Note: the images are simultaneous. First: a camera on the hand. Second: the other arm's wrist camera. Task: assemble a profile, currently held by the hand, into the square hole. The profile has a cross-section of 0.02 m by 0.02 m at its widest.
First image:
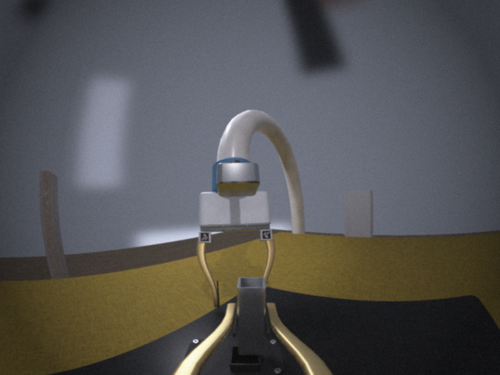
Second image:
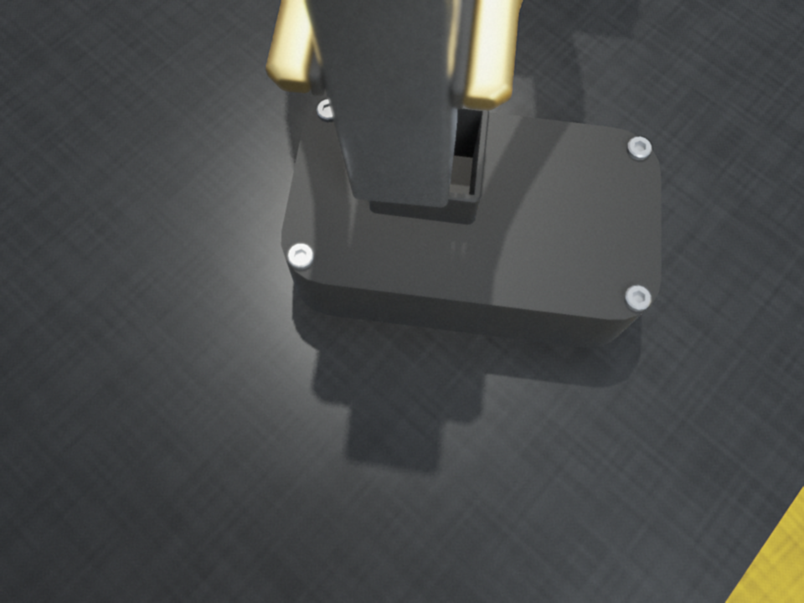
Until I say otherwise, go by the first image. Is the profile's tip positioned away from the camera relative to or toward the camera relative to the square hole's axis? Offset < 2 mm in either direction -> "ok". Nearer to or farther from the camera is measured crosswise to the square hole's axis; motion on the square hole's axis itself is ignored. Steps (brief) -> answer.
The first image: lower end at [250, 347], square hole at [245, 354]
The second image: lower end at [405, 160], square hole at [430, 146]
Let g be the gap along the axis, d the offset away from the first image's camera, and s the offset to the right in the first image
s ≈ 5.3 mm
In the first image it looks 6.0 mm out along the axis: 0.68 g + 0.73 d - 0.02 s = 6.0
In the second image it looks -3.5 mm out along the axis: 0.53 g - 0.84 d - 0.05 s = -3.5
Solving: g = 2.9 mm, d = 5.7 mm
=> away
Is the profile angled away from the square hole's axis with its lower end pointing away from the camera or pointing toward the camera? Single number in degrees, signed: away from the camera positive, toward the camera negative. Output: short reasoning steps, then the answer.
If it were straight, the profile would be seen about 45° from end-on
It's seen about 47° from end-on
Its top leans 47 - 45 = 2° away from the camera, so its lower end points toward the camera
=> -2
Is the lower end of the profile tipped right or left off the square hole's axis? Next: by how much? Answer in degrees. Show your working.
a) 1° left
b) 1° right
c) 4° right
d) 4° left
Lower end at [250, 347]
50 mm back along its center line: [251, 299]
If it were straight, that would be at [247, 301]
The difference has a component of 4.5 px right
At about 1.37 px/mm, that's 4.5 / 1.37 = 3.3 mm
Its top leans asin(3.3 / 50) = 4° that way, so its lower end points left
=> d
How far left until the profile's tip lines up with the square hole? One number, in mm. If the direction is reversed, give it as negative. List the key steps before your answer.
Lower end at [250, 347], square hole at [245, 354]
Gap along the axis ≈ 2.9 mm
Pushed straight in, it lands at [250, 349]
Its miss has a component of 6.4 px right
Scale that way ≈ 1.21 px/mm
Offset = 6.4 / 1.21 = 5.3 mm
=> 5.3
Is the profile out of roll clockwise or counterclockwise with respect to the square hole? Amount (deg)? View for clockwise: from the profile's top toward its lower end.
0°
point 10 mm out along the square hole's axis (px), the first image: [244, 346]
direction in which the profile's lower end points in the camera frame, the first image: [-0.01, 1.00, -0.08]
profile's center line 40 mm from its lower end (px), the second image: [394, 36]
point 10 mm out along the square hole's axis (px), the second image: [433, 119]
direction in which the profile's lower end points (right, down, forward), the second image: [0.04, 0.31, 0.95]
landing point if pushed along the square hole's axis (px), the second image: [404, 167]
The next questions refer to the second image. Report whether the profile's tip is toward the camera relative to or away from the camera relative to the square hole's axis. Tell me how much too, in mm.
toward, 5.8 mm
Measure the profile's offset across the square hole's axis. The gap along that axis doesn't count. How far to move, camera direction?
5.8 mm away from the camera.
